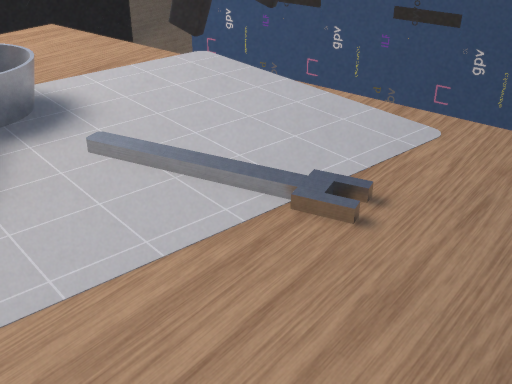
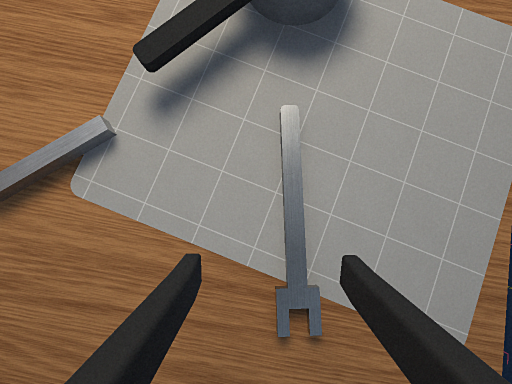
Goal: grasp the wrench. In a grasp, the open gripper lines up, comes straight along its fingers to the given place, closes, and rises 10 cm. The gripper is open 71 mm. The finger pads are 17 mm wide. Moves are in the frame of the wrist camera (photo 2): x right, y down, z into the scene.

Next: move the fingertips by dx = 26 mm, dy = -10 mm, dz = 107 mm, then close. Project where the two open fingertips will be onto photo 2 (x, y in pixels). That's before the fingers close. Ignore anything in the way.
(254, 223) and (331, 224)

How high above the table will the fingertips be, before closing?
14 mm

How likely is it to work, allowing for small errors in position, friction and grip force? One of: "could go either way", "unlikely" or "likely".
could go either way

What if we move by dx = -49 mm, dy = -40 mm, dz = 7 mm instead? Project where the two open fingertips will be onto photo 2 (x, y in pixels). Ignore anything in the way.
(111, 191) and (244, 192)

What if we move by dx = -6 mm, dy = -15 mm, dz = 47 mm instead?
(207, 227) and (310, 228)
